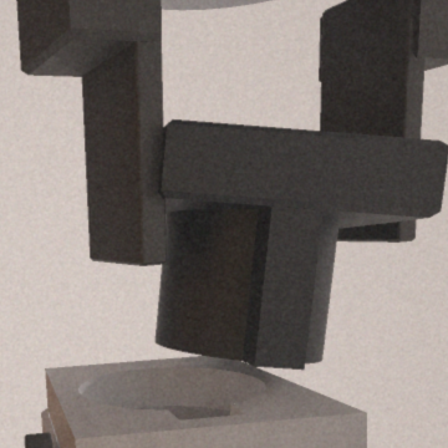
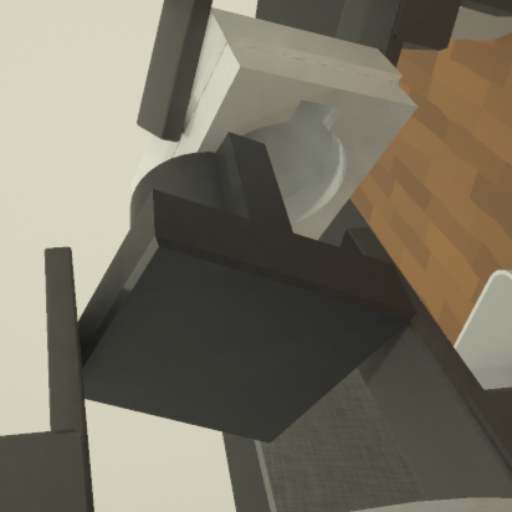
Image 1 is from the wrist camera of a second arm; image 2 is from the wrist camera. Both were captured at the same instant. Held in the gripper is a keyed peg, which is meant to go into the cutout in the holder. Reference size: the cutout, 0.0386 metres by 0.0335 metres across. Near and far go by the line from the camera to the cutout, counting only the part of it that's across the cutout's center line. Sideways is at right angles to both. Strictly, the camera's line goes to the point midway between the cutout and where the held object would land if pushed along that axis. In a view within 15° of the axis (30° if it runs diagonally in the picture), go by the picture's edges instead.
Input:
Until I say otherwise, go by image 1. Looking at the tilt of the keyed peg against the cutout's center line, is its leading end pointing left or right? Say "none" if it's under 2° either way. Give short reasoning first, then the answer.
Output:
Leading end at [235, 349]
30 mm back along its center line: [251, 196]
If it were straight, that would be at [230, 196]
The difference has a component of 20.8 px right
At about 5.44 px/mm, that's 20.8 / 5.44 = 3.8 mm
Its rear end leans asin(3.8 / 30) = 7° that way, so its leading end points left
=> Left
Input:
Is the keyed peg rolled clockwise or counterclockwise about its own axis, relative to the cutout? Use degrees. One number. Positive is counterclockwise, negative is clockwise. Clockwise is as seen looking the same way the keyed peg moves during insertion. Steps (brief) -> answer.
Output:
Across its leading end, its midline runs from [157, 344] to [312, 354]
Matched to the cutout, that would run from [158, 344] to [309, 353]
So it's rolled about 4° clockwise
=> -4
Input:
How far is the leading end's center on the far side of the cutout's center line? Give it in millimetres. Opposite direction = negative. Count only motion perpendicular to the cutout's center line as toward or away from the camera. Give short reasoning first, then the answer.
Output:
Image 1: leading end at [235, 349], cutout at [169, 385]
Image 2: leading end at [201, 208], cutout at [273, 180]
Let g be the gap along the axis, d the offset away from image 1's camera, and s the offset to the right in image 1
s ≈ 12.5 mm
In image 1 it looks 6.9 mm out along the axis: 0.97 g + 0.23 d - 0.01 s = 6.9
In image 2 it looks -16.8 mm across the axis (right is positive): -0.9 d - 0.43 s = -16.8
Solving: g = 4.2 mm, d = 12.7 mm
=> +12.7
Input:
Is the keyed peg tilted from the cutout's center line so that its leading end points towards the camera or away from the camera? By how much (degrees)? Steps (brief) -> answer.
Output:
Leading end at [235, 349]
30 mm back along its center line: [251, 196]
If it were straight, that would be at [230, 196]
The difference has a component of 0.8 px away from the camera
At about 0.58 px/mm, that's 0.8 / 0.58 = 1.4 mm
Its rear end leans asin(1.4 / 30) = 3° that way, so its leading end points towards the camera
=> Towards, 3°
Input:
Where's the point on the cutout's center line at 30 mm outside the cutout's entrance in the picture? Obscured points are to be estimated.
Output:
[162, 221]
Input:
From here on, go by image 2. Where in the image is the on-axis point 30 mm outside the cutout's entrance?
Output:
[325, 289]
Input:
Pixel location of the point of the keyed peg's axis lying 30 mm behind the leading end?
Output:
[217, 321]
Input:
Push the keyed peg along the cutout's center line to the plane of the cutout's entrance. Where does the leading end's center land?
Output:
[196, 194]
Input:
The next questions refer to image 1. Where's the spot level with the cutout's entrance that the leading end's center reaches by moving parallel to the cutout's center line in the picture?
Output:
[235, 370]
